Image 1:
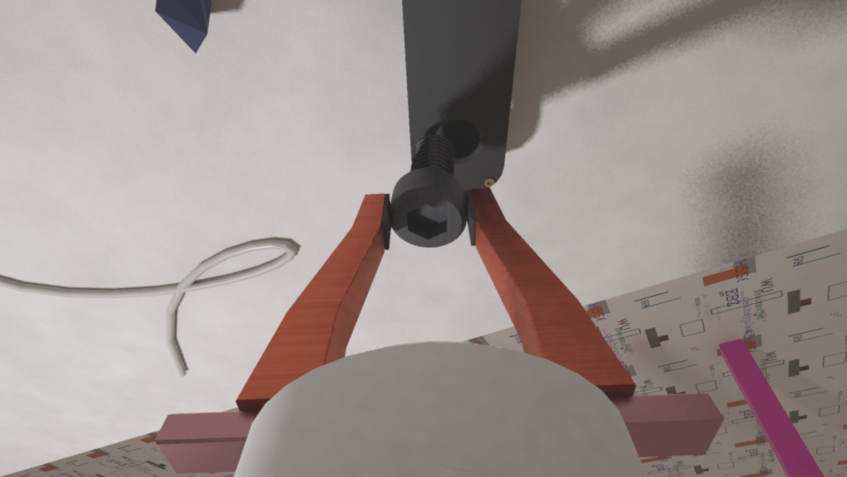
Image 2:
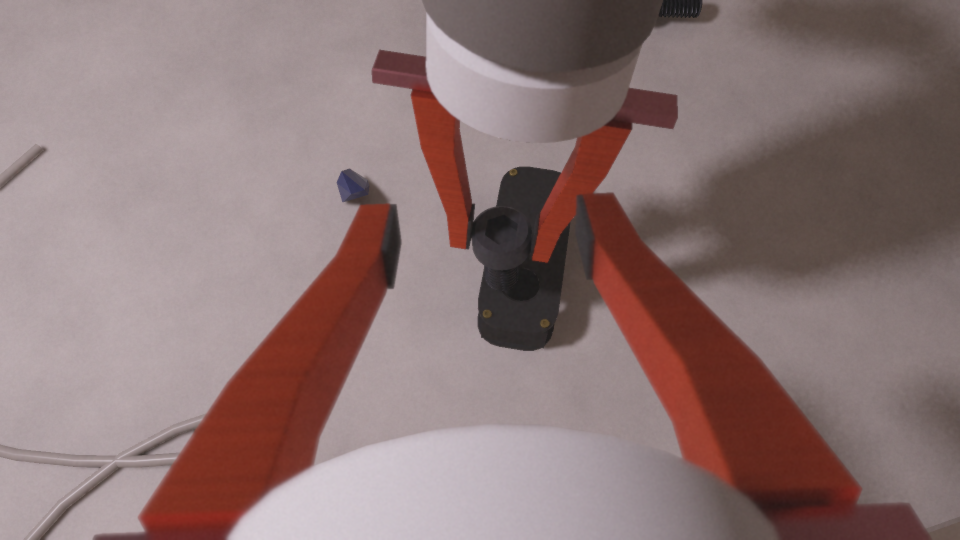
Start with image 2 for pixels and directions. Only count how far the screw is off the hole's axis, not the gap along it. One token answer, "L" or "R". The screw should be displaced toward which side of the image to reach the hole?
R

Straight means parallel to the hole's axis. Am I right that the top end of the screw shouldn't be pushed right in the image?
No
